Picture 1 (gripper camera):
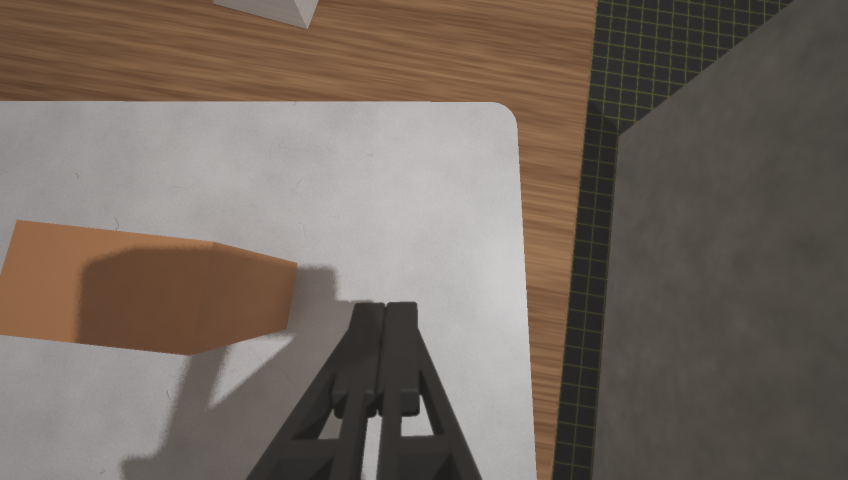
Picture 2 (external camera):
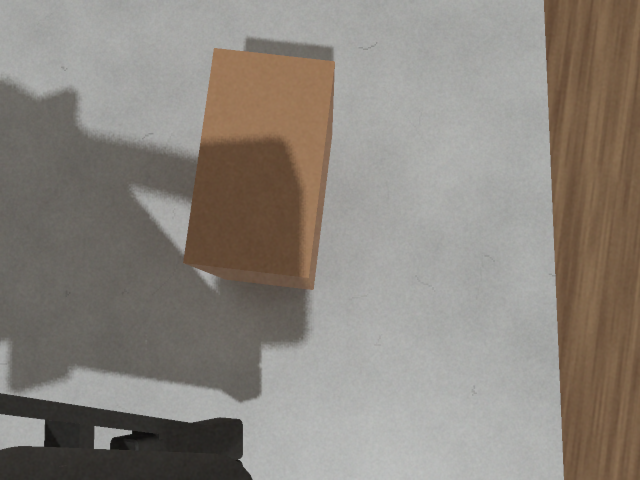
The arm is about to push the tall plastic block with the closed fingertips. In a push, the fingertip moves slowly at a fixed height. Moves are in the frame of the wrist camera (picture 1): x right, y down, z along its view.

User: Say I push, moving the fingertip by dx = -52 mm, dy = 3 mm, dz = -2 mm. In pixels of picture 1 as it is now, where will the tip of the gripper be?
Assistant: (223, 324)

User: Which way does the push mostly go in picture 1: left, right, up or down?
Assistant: left

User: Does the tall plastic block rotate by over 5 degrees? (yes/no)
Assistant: yes

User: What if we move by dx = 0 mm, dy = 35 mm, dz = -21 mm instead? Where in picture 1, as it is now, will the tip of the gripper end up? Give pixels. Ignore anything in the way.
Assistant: (377, 463)
